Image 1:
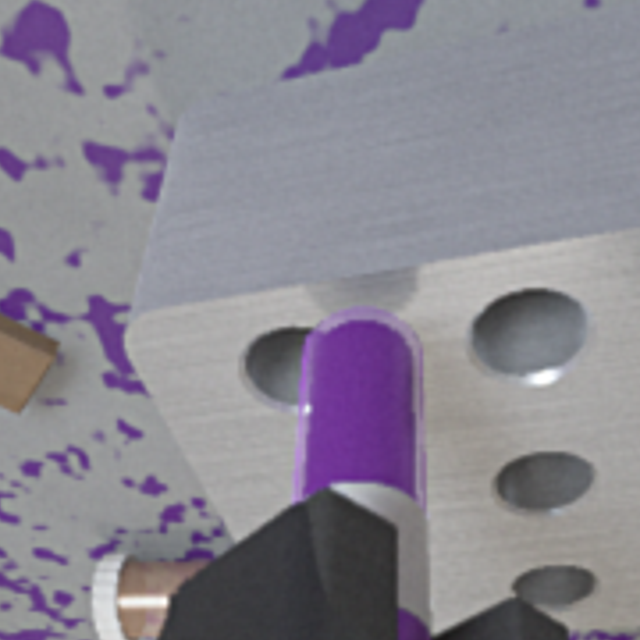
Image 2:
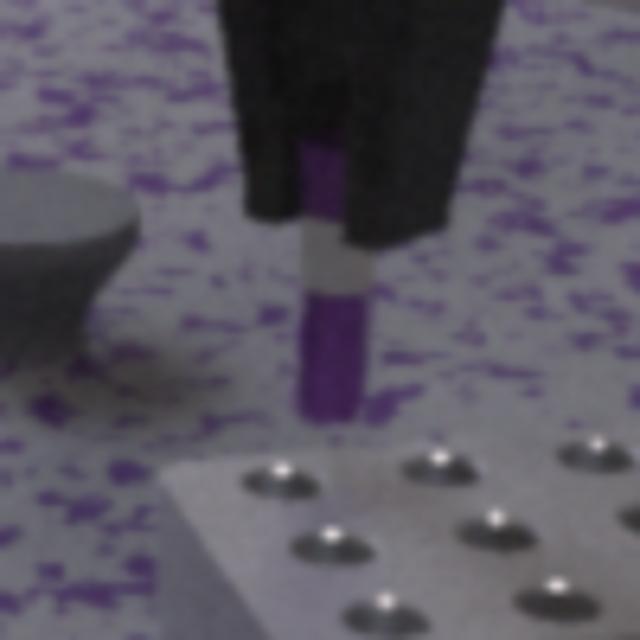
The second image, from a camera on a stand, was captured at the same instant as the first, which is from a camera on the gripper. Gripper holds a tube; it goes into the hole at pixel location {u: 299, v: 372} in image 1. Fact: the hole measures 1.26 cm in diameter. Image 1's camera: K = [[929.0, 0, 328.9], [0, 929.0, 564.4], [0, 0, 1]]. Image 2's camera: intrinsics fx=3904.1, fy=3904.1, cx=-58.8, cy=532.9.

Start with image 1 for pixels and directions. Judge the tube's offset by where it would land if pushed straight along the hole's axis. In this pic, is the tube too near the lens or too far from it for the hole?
Too near
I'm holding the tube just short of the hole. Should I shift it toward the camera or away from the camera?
I should shift it away from the camera.
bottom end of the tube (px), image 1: (363, 349)
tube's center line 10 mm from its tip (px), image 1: (361, 422)
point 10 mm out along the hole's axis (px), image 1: (292, 439)
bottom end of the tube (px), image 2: (329, 418)
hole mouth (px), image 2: (284, 483)
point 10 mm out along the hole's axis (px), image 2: (286, 424)
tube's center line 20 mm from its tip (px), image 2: (335, 298)
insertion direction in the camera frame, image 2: [0.00, 0.92, 0.40]
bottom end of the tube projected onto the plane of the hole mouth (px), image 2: (327, 458)
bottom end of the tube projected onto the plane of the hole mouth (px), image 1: (365, 303)
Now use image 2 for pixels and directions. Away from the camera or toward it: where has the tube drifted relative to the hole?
Away from it
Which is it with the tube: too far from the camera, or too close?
Too far from the camera, 11 mm.
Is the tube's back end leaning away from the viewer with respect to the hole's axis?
yes
